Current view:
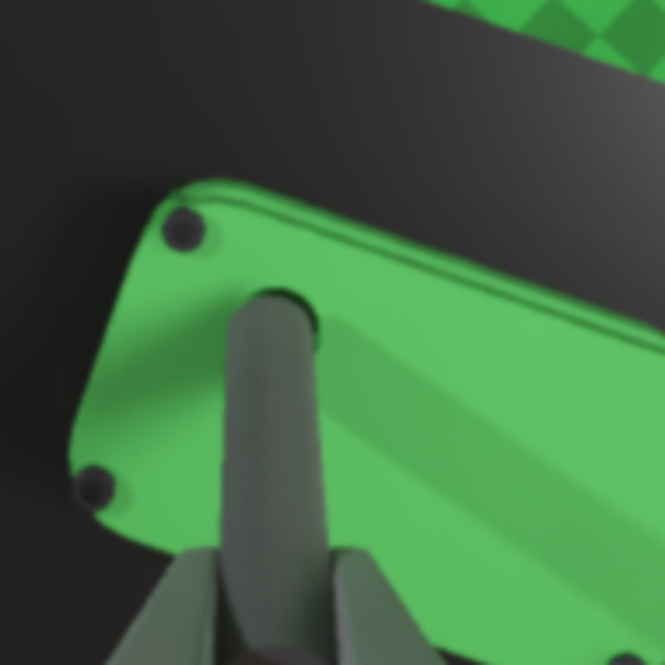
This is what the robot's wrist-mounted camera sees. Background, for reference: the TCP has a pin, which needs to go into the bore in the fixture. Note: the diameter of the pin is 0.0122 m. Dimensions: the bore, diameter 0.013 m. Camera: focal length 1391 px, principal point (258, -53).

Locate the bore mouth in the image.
(275, 331)
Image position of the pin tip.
(269, 335)
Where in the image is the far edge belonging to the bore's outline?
(275, 377)
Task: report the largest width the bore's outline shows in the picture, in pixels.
91 px
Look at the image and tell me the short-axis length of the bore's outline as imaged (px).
90 px
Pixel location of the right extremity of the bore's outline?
(321, 331)
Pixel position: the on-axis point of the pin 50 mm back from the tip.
(275, 585)
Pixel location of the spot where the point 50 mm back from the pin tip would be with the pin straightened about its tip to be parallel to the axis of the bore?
(268, 471)
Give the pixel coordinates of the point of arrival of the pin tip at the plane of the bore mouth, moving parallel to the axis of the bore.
(269, 328)
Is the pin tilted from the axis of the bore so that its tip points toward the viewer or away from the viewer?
toward
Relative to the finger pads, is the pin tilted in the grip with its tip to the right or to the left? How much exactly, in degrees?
left, 1°
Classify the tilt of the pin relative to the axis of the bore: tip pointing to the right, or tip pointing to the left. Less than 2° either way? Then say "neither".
neither
